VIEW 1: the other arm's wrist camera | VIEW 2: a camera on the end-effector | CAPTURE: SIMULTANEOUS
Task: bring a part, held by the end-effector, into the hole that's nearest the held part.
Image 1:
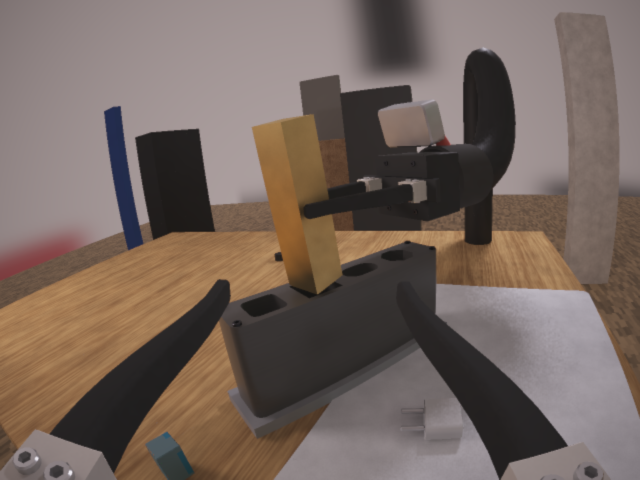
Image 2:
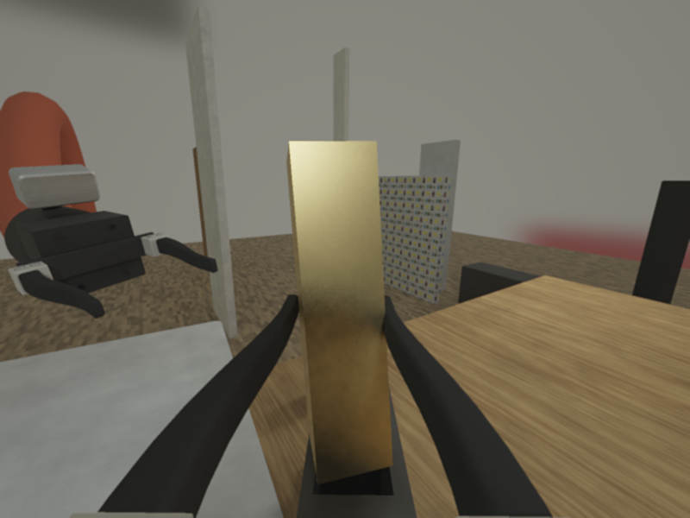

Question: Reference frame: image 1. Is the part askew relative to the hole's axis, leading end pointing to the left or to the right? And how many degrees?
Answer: 4° right
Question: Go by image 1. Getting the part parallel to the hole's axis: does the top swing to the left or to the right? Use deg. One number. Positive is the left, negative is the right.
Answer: -4
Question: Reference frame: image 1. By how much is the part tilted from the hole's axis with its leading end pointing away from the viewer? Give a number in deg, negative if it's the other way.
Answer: 8
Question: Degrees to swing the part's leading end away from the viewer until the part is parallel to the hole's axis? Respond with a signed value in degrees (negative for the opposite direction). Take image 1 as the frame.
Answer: -8
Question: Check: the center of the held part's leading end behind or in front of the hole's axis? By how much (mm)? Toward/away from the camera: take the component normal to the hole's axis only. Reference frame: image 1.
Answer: 2.2 mm in front
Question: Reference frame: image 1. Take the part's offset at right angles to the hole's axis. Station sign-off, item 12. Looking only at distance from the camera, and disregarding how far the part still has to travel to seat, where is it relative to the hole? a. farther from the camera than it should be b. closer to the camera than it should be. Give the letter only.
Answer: b
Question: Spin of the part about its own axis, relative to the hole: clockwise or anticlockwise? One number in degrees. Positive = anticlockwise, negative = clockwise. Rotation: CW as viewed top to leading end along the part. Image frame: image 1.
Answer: 13
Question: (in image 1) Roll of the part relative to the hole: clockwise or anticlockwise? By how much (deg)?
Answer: 13° anticlockwise
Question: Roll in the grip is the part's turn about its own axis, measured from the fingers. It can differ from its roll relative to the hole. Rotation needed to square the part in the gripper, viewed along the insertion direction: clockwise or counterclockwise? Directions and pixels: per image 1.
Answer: Clockwise
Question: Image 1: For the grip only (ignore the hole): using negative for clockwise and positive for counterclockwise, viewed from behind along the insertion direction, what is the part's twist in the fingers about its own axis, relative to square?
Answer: 13°
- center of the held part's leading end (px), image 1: (315, 280)
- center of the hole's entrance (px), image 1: (315, 286)
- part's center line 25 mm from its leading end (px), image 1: (310, 252)
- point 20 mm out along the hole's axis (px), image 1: (312, 263)
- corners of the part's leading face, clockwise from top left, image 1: (289, 284), (314, 267), (342, 275), (317, 294)
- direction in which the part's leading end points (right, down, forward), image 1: [0.18, 0.90, 0.40]
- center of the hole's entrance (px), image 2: (352, 458)
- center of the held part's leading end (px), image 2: (347, 447)
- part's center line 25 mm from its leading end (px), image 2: (343, 394)
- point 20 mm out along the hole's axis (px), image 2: (353, 421)
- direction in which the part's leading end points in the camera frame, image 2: [0.06, 0.99, 0.12]
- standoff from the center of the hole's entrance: 6.1 mm
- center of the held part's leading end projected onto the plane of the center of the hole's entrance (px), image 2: (347, 458)
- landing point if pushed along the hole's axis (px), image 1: (316, 287)
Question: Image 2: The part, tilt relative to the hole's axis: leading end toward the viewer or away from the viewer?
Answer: toward
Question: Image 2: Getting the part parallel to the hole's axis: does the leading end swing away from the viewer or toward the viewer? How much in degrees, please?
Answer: 8° away
